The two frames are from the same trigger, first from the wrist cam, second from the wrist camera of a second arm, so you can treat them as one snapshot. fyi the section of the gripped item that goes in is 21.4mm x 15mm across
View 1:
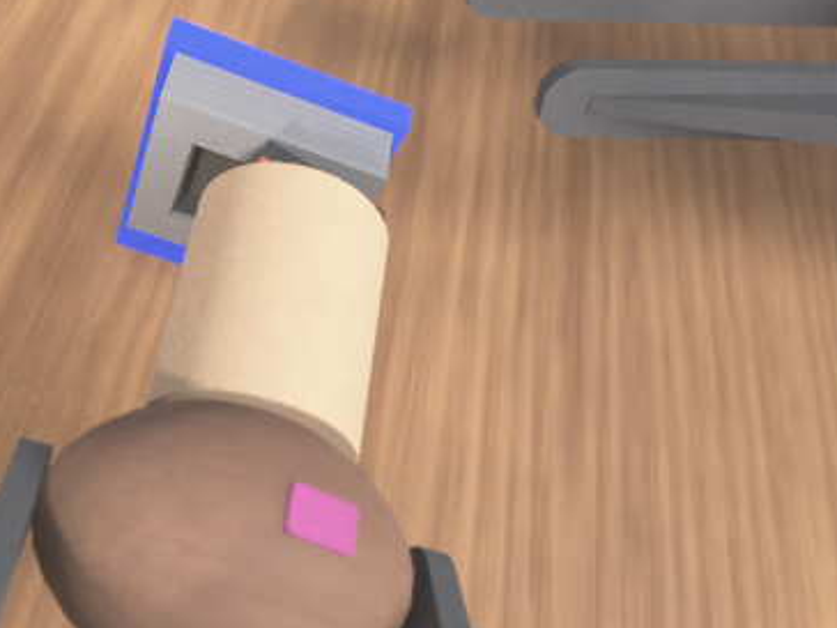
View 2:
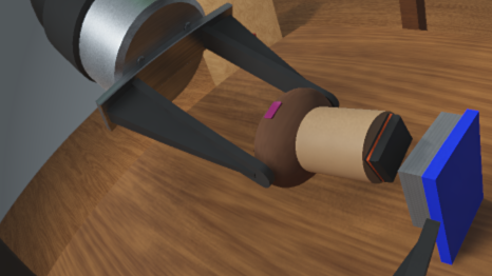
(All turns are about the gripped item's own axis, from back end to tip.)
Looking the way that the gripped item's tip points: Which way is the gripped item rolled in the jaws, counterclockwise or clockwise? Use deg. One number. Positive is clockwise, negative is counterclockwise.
+16
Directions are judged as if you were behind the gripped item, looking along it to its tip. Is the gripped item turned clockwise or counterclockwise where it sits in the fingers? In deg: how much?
16° clockwise
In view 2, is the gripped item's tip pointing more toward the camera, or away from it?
Toward
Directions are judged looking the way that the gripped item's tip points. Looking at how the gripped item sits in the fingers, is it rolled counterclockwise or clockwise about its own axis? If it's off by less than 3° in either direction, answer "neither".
Clockwise
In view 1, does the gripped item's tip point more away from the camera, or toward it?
Away
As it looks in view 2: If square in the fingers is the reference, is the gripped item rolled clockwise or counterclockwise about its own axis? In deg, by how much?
16° counterclockwise
